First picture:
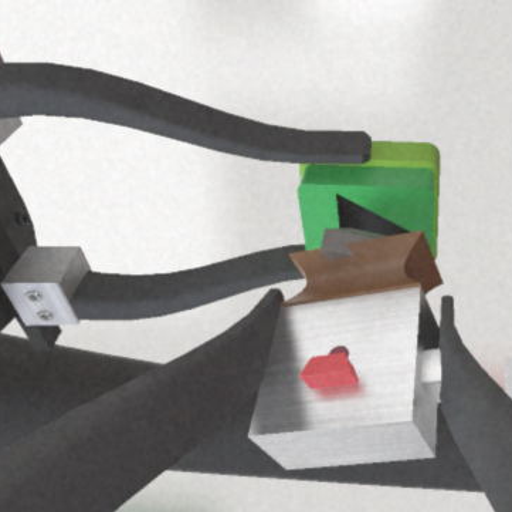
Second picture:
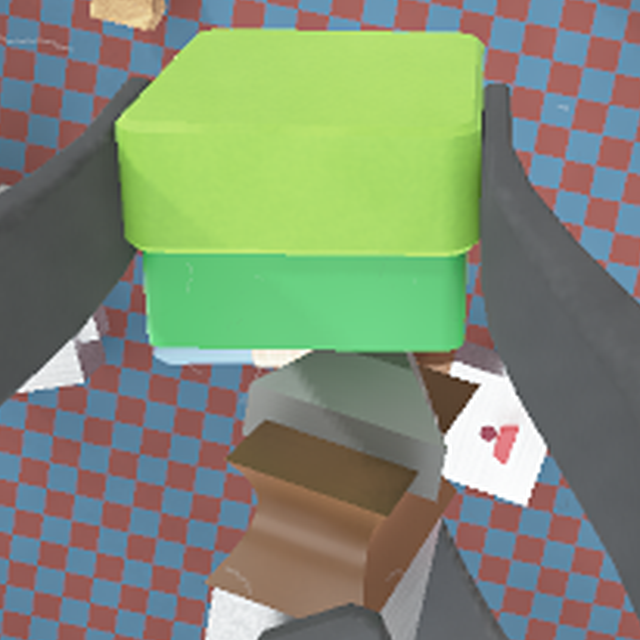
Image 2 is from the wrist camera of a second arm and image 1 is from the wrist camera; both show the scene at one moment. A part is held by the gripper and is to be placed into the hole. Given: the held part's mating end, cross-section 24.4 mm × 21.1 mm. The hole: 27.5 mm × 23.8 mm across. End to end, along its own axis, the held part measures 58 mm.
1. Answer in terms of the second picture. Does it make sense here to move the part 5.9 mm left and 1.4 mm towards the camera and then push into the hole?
Not yet. Swing the part's tail end 11° right, pivoting on its tip. Twist it 17° clockwise, as seen from its tail end. Then make that move, and push it straight in.
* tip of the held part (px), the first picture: [371, 241]
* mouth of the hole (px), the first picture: [368, 237]
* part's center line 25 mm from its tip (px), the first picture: [361, 317]
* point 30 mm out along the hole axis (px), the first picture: [357, 307]
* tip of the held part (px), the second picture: [378, 346]
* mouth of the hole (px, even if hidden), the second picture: [326, 275]
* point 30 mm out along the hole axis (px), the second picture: [332, 501]
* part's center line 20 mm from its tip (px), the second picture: [349, 492]
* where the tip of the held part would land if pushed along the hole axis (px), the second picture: [377, 268]
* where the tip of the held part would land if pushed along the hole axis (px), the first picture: [374, 220]
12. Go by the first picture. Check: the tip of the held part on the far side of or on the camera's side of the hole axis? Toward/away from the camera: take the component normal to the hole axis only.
camera's side
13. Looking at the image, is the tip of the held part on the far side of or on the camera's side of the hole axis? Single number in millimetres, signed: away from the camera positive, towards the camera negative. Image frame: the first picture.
-5.9
